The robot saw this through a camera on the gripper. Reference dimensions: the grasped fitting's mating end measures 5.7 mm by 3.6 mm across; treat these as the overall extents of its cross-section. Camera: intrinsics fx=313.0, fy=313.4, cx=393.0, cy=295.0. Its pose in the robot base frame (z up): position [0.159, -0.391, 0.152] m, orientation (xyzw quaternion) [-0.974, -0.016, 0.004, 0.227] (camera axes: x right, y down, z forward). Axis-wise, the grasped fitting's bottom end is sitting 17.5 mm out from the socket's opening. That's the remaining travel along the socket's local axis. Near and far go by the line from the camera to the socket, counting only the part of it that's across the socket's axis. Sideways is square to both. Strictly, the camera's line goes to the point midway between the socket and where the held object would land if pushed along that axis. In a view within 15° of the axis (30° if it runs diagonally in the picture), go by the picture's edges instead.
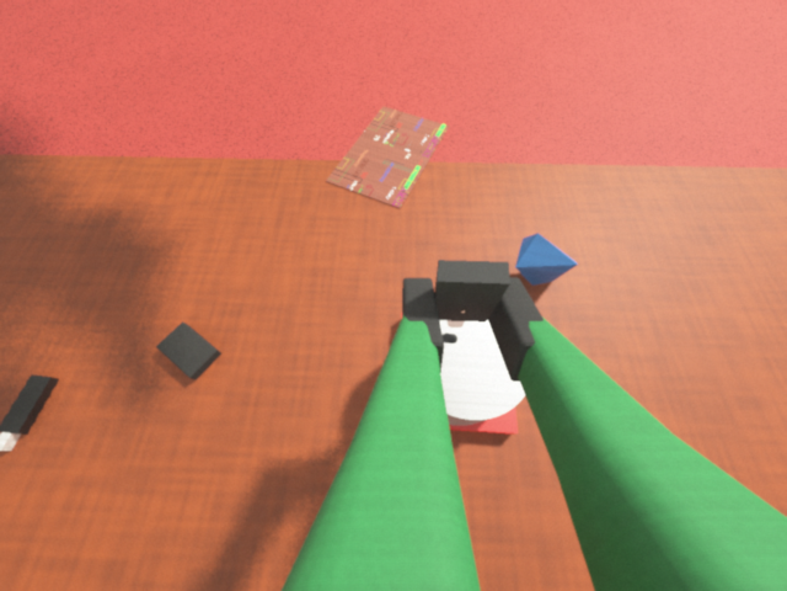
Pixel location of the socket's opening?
(449, 338)

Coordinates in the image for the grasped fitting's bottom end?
(454, 324)

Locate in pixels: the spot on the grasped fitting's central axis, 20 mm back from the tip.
(462, 301)

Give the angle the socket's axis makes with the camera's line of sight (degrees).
21

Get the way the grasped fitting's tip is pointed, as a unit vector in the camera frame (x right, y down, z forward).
[0.07, 0.39, 0.92]

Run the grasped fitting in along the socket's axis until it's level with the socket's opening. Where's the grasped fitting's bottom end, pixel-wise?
(446, 340)

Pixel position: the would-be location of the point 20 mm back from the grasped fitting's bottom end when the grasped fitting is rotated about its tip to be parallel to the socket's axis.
(467, 297)

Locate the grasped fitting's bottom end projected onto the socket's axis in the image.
(457, 321)

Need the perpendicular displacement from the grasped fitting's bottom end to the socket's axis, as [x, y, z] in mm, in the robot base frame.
[1.1, 0.9, 0.0]

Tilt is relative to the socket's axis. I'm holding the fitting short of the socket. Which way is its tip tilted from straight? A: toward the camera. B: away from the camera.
B

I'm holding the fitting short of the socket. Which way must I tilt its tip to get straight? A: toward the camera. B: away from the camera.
A

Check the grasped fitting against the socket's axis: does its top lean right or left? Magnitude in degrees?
2 degrees left

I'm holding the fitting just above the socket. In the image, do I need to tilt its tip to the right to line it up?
No

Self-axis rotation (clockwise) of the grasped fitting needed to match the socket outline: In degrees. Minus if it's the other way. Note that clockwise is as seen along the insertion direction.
0

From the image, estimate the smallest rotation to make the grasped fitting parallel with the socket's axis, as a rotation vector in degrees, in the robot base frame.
[-3, 4, 0]

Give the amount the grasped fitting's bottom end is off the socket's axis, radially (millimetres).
1.4
